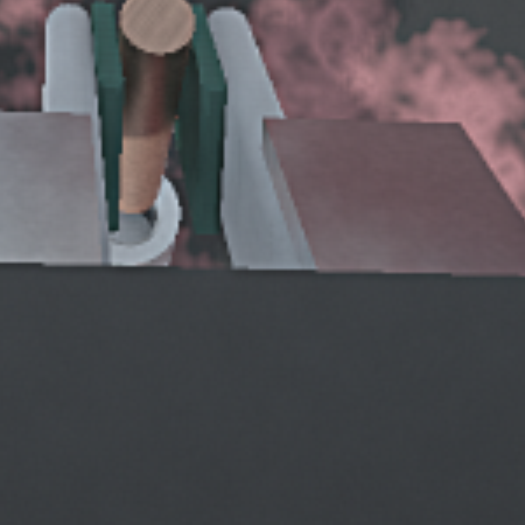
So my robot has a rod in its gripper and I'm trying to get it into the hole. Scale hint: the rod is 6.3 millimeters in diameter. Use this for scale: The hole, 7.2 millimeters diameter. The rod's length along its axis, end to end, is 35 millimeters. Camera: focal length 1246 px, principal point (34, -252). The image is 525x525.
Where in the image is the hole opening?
(127, 210)

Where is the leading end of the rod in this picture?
(130, 183)

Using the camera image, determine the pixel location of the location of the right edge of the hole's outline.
(157, 216)

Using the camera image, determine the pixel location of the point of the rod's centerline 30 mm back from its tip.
(152, 49)

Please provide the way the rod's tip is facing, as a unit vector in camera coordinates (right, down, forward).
[-0.01, 0.66, 0.75]

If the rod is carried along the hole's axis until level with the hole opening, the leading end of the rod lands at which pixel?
(121, 237)

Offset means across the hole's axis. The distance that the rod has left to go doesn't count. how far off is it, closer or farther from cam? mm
closer, 3.3 mm

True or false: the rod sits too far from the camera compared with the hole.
False
